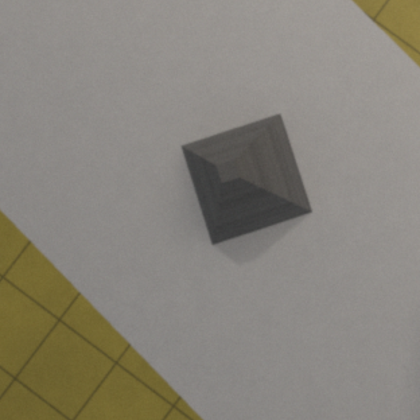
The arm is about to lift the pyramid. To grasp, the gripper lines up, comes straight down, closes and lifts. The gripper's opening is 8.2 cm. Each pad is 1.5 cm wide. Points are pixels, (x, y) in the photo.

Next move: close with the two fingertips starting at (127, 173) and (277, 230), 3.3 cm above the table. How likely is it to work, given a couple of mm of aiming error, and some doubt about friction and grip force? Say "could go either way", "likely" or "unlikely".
unlikely
